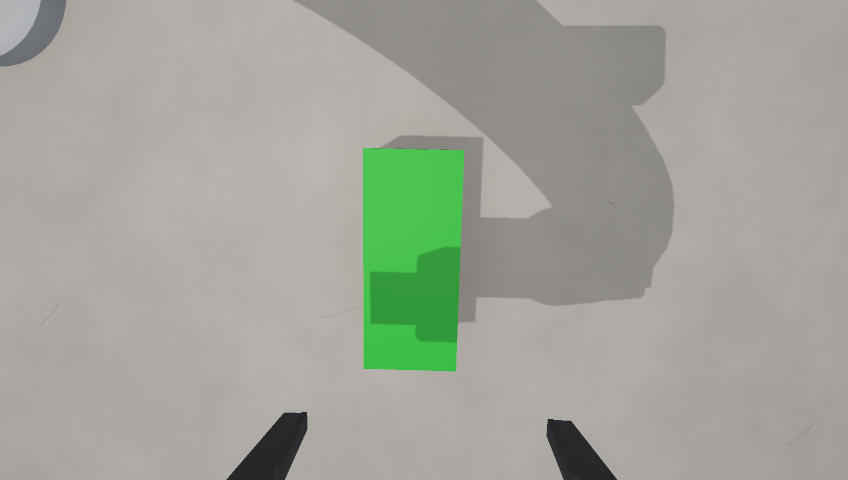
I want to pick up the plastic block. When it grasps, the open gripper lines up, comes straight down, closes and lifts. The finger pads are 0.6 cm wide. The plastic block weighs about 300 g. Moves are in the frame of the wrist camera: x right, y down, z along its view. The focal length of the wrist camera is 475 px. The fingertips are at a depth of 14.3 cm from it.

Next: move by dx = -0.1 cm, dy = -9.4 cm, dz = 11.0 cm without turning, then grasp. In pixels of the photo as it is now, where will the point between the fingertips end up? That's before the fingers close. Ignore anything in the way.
(423, 168)

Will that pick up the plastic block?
Yes.
